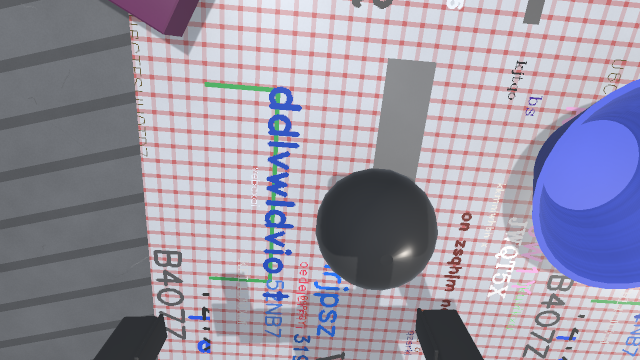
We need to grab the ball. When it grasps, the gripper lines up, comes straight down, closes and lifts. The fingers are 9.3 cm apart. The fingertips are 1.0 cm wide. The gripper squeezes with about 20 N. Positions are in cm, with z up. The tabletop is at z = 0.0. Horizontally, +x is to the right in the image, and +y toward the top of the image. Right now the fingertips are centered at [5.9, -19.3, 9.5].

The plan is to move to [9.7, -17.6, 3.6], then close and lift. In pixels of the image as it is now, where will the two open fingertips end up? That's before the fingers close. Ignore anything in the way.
[280, 214] and [460, 210]

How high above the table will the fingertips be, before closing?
3.6 cm

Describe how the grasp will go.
It's held firmly, and lifts cleanly.
